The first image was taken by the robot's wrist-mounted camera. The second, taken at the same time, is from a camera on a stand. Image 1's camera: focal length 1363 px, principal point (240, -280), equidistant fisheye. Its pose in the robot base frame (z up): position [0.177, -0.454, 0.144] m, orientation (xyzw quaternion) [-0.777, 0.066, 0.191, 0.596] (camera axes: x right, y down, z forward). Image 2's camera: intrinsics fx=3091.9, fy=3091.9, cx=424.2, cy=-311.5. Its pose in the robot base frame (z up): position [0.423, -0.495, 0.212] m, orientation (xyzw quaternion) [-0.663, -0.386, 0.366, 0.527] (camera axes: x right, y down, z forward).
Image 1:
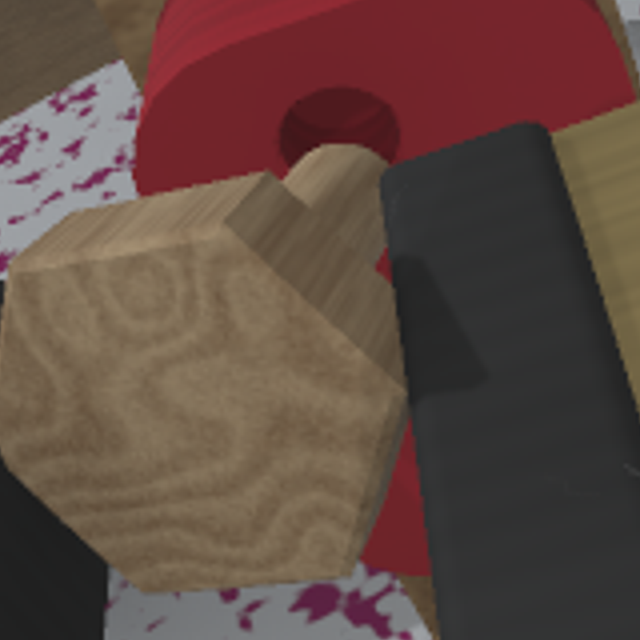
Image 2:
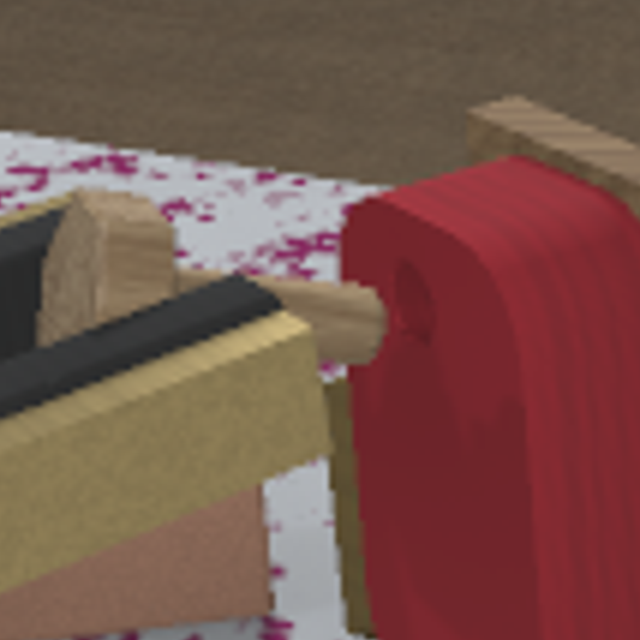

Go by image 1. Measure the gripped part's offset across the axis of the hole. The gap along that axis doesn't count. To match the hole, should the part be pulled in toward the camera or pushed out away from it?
Pulled in
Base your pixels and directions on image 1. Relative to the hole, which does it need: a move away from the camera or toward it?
toward
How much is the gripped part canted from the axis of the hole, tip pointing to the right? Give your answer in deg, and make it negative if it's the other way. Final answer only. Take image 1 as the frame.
15
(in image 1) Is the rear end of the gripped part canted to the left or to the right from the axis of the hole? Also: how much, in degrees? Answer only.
left, 15 degrees
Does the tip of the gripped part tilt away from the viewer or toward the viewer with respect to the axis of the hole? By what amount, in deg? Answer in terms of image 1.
away, 14 degrees
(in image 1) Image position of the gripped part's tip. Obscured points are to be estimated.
(348, 193)
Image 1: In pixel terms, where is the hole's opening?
(339, 142)
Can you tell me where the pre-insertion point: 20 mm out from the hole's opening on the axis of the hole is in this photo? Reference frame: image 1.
(351, 329)
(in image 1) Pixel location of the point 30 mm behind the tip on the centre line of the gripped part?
(189, 412)
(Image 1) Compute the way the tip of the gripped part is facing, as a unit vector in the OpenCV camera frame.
[0.31, -0.02, 0.95]
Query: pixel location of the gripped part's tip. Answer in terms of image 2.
(374, 327)
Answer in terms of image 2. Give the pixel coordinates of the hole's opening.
(412, 303)
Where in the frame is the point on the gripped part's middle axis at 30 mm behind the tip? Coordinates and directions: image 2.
(86, 297)
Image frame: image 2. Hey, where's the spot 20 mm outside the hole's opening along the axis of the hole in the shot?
(236, 356)
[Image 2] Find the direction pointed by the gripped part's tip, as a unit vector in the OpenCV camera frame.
[0.91, 0.17, 0.37]
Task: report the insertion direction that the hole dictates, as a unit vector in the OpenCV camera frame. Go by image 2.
[0.85, -0.16, 0.50]
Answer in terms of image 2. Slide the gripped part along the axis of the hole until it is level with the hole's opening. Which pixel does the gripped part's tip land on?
(413, 315)
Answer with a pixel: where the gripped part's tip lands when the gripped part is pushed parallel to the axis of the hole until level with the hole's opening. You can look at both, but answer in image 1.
(346, 156)
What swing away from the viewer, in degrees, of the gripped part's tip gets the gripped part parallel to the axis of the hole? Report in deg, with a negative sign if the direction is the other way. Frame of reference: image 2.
2
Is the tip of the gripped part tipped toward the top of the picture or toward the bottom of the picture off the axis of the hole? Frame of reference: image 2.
down
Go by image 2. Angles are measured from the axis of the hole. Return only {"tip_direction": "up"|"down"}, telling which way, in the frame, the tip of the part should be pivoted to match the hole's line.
{"tip_direction": "up"}
